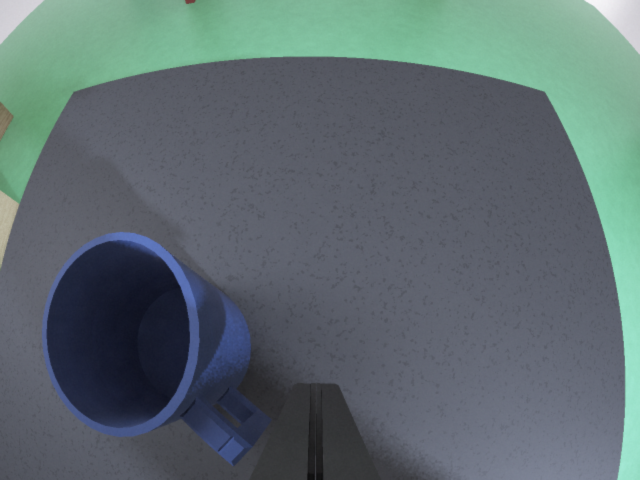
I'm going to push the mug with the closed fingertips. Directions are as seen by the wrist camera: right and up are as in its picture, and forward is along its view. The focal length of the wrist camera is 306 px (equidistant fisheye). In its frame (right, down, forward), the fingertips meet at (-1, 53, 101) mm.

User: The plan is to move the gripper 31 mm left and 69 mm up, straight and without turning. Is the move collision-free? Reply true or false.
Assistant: true

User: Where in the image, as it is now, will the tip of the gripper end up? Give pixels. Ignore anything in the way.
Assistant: (225, 192)

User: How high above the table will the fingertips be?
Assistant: 97 mm

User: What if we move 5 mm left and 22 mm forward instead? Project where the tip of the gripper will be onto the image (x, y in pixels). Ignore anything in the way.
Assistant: (304, 363)

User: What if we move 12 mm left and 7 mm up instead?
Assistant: (282, 368)

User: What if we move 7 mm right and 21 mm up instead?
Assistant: (336, 332)

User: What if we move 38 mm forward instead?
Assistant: (317, 351)

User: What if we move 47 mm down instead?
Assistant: (316, 477)

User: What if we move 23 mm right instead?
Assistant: (379, 385)

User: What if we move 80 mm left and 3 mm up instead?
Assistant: (121, 359)
